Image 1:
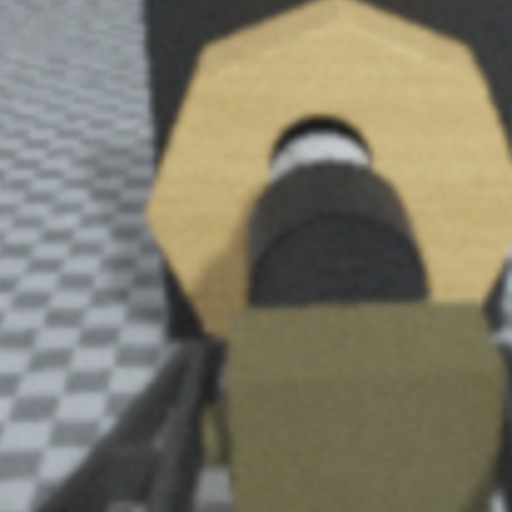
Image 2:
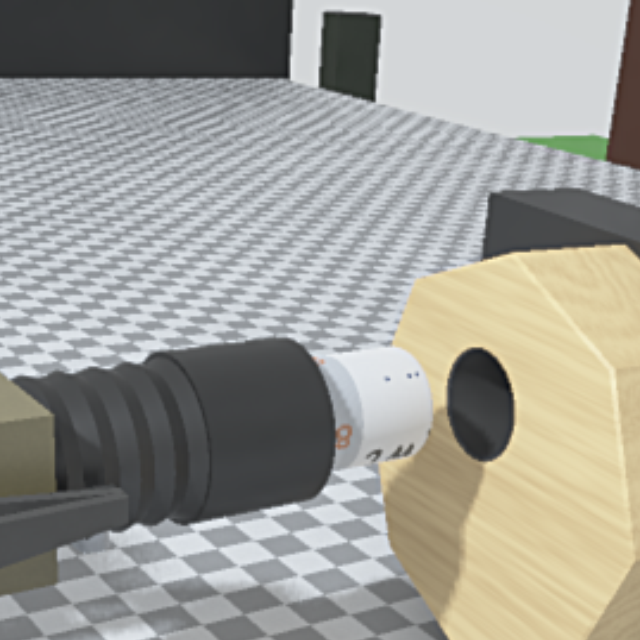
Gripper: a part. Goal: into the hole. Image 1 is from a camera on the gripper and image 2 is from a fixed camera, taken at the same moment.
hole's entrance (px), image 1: [320, 163]
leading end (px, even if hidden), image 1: [321, 183]
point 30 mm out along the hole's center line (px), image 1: [321, 224]
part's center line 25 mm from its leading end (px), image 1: [330, 240]
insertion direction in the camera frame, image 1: [-0.05, -0.43, 0.90]
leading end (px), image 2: [400, 401]
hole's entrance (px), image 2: [479, 405]
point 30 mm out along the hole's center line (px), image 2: [338, 425]
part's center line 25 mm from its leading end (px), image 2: [278, 421]
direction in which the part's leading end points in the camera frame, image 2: [0.83, -0.19, 0.52]
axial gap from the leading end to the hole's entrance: 17.5 mm
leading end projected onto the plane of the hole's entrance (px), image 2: [481, 390]
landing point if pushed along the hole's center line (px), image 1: [320, 150]

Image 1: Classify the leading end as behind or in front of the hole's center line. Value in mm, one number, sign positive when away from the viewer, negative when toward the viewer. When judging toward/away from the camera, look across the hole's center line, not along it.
-2.7

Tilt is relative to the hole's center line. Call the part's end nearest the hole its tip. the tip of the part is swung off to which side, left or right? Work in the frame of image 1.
left

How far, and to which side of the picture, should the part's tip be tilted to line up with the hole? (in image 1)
3° to the right

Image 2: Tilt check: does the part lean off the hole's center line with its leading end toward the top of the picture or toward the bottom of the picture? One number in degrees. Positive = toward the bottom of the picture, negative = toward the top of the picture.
-1
